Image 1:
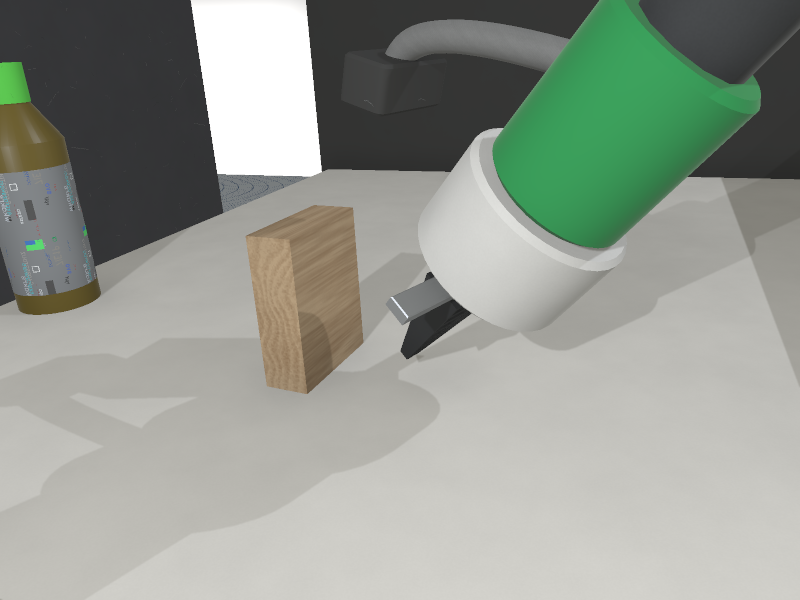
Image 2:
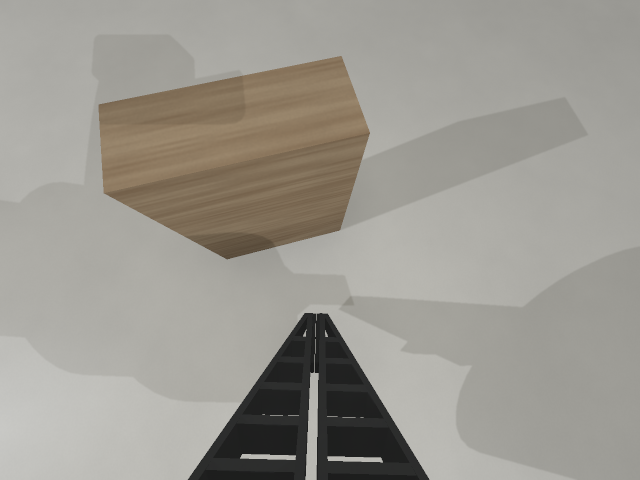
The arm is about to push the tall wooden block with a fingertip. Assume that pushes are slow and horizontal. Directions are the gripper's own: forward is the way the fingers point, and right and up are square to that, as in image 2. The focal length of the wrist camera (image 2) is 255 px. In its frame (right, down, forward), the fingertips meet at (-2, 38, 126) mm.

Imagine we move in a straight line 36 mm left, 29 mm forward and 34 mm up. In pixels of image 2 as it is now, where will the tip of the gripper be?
(252, 229)

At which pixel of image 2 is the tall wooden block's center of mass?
(265, 191)

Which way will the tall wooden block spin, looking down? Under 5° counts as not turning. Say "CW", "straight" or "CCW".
CW

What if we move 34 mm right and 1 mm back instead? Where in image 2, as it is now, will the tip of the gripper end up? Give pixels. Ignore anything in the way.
(385, 321)

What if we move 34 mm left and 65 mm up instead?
(230, 185)

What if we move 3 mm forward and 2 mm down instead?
(316, 316)

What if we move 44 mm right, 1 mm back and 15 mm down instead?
(400, 344)
